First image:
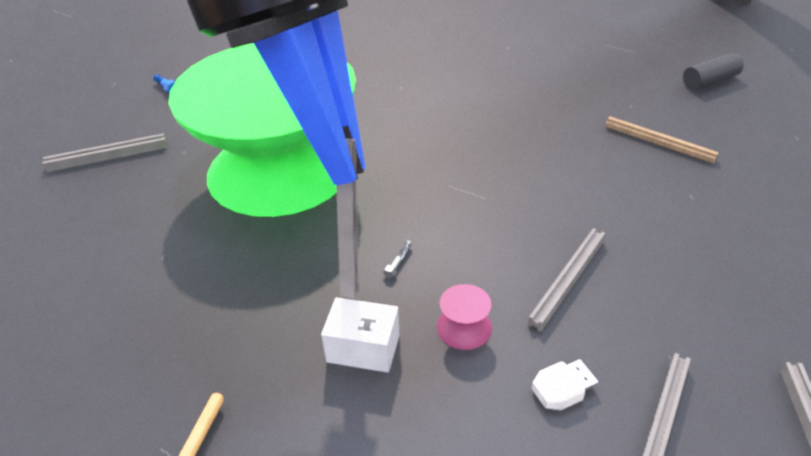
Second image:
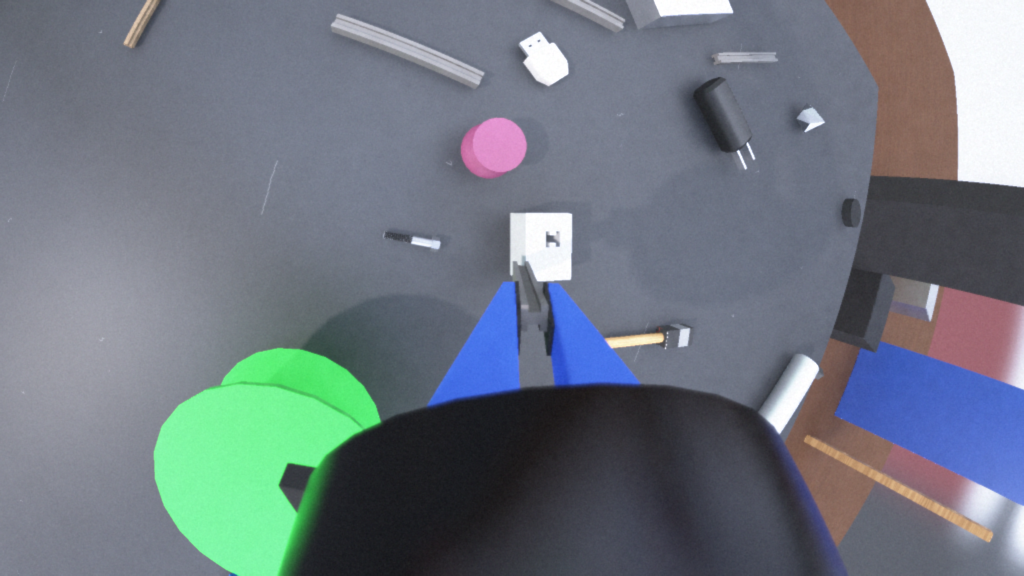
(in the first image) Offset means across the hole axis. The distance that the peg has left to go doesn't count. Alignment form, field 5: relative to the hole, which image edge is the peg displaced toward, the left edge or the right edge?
Left edge
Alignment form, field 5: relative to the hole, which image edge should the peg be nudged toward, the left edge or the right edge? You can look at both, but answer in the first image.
Right edge
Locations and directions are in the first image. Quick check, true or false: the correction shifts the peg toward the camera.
True
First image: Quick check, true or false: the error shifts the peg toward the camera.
False
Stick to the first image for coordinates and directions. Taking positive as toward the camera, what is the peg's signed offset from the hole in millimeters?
-20.2 mm
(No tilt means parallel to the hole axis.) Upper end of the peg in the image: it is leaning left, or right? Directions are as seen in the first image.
right
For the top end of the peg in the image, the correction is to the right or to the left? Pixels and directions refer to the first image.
left
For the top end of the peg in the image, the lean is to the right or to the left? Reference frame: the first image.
right
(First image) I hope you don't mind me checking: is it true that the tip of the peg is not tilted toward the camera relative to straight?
No
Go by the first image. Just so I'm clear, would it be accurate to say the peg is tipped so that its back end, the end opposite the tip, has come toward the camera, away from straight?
No
